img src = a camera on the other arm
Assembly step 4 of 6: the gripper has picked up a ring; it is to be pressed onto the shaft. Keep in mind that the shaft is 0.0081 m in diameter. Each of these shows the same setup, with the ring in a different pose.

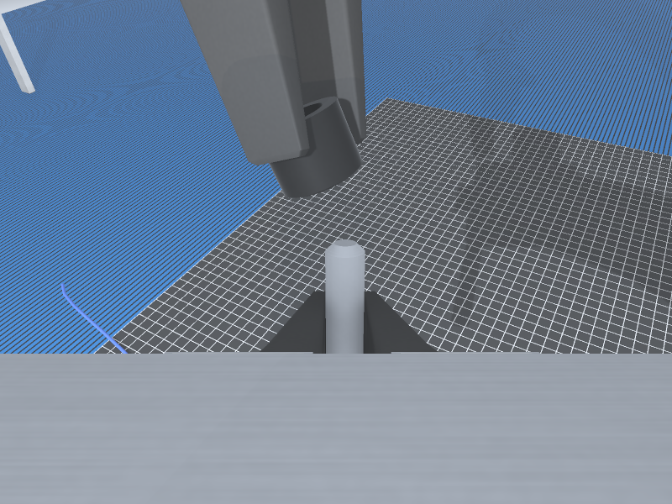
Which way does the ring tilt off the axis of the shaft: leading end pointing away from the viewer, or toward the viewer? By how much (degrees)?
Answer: 7° away

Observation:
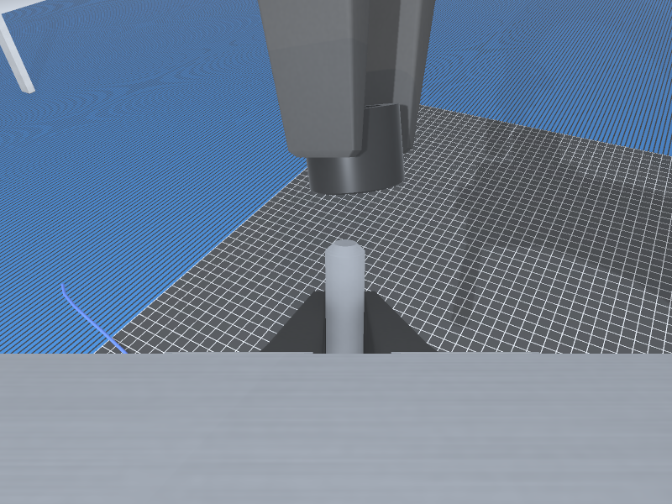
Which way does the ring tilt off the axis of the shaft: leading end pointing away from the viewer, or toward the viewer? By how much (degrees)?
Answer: 1° toward

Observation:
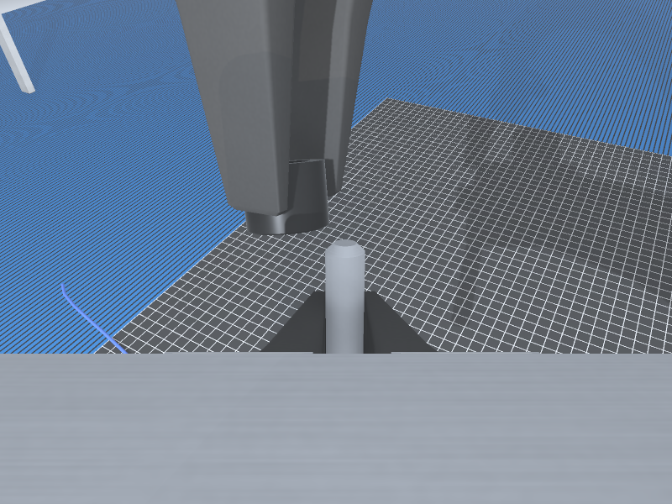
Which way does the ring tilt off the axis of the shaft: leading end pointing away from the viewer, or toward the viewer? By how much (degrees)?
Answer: 6° toward

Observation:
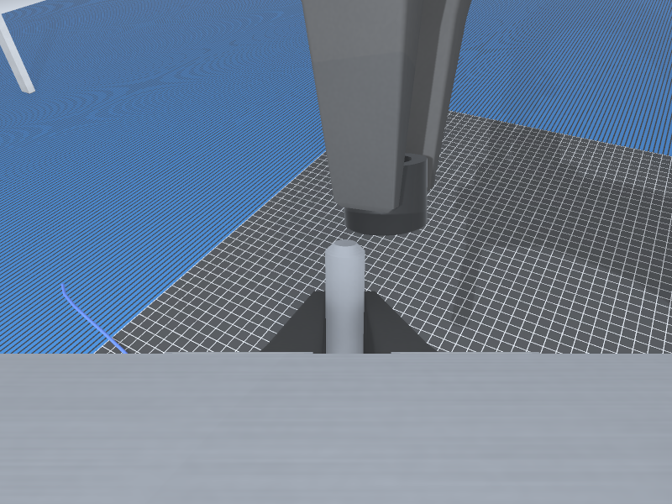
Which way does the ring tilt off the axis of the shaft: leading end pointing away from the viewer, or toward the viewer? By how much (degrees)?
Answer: 1° away

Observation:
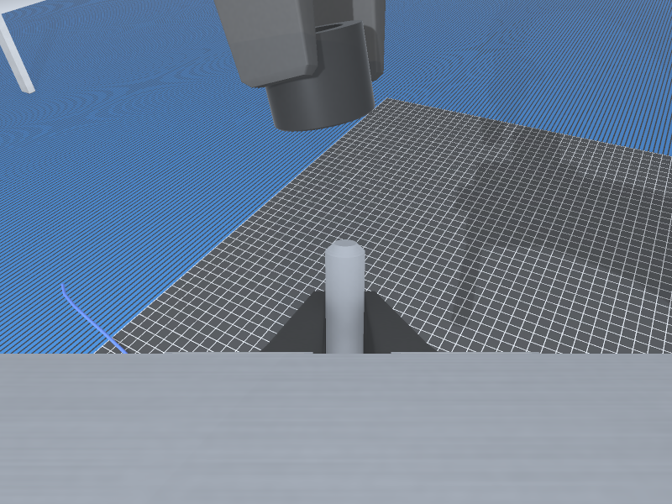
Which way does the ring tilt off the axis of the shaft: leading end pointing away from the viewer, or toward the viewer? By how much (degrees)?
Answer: 9° away

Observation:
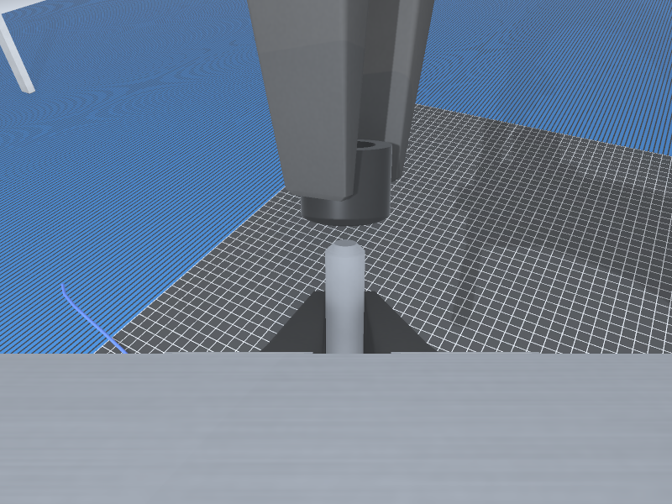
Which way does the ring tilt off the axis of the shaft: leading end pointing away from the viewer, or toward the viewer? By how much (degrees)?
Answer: 0°
